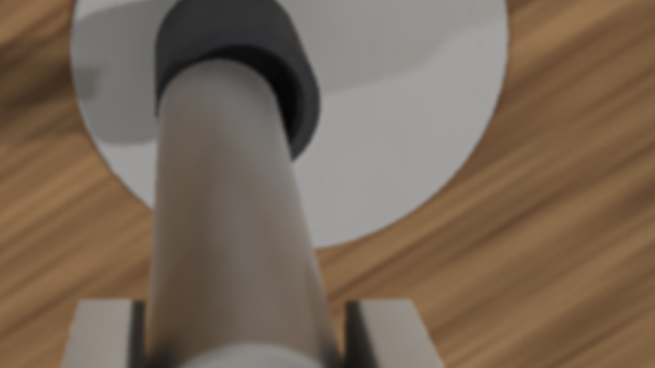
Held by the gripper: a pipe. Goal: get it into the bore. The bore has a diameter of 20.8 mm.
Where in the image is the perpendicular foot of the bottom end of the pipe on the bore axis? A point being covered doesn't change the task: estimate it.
[239, 114]
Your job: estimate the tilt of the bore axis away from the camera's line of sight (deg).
21.3°
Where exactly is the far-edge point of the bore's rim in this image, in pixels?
[248, 162]
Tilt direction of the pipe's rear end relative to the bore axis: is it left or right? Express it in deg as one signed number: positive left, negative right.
+1.0
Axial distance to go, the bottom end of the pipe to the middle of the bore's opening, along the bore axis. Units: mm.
3.2 mm
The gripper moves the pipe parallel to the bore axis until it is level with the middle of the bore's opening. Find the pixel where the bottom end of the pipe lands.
[217, 110]
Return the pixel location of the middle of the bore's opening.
[238, 107]
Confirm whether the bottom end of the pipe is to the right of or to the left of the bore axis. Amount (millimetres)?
left, 3.7 mm
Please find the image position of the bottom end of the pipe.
[218, 117]
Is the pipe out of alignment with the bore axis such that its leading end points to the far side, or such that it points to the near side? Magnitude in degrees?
far side, 2.5°
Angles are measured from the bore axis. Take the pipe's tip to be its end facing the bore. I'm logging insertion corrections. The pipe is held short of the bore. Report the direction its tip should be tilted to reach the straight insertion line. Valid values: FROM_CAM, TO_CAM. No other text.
TO_CAM
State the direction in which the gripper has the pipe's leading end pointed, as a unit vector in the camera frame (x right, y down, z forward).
[0.00, -0.22, 0.97]
